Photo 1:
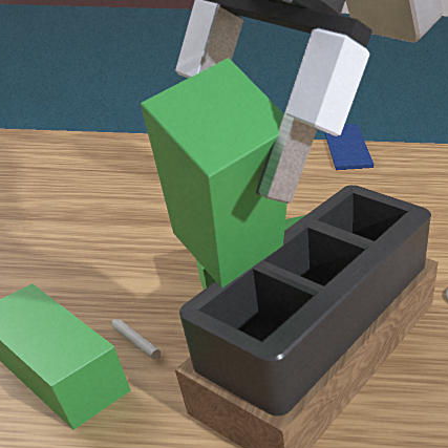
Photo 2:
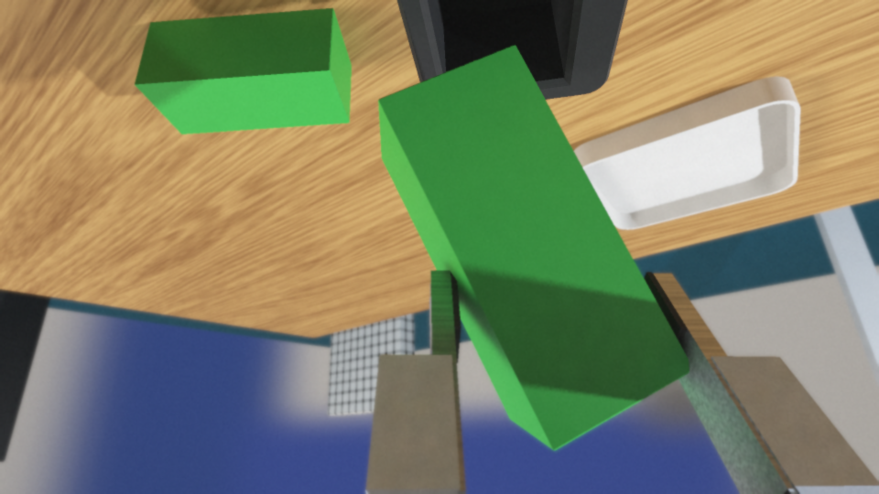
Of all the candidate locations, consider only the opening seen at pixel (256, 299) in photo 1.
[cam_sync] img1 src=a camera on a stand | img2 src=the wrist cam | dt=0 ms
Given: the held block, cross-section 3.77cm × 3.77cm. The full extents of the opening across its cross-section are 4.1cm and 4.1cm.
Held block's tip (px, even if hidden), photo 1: (228, 239)
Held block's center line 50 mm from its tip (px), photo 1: (224, 180)
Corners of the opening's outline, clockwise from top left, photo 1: (197, 306), (252, 265), (313, 292), (261, 338)
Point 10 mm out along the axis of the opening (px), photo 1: (254, 283)
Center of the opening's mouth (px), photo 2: (503, 46)
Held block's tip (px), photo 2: (440, 106)
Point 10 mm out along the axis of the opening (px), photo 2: (506, 71)
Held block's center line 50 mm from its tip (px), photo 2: (521, 264)
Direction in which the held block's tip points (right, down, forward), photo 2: [-0.44, -0.89, 0.12]
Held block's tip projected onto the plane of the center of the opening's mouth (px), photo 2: (436, 40)
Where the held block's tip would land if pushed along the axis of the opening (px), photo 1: (235, 279)
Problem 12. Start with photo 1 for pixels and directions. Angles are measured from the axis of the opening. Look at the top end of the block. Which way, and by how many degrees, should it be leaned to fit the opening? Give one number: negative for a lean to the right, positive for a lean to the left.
+3°
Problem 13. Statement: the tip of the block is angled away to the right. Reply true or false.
false
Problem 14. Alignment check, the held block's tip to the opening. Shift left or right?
Right
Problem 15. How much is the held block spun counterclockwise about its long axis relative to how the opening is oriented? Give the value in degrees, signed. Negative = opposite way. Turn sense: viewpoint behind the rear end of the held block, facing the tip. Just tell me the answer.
-12
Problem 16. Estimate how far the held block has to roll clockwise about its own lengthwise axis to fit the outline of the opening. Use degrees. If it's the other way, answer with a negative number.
-12
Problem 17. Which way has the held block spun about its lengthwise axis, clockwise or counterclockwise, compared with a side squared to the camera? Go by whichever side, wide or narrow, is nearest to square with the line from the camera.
Counterclockwise
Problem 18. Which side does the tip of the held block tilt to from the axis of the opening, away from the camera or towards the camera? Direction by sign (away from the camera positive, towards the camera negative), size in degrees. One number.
27
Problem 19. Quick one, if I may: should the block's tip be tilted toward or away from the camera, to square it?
Toward
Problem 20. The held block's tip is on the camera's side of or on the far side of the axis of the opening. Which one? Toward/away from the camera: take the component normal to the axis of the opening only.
Far side
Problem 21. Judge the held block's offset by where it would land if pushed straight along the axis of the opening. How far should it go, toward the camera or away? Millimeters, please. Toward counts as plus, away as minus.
+18.7 mm
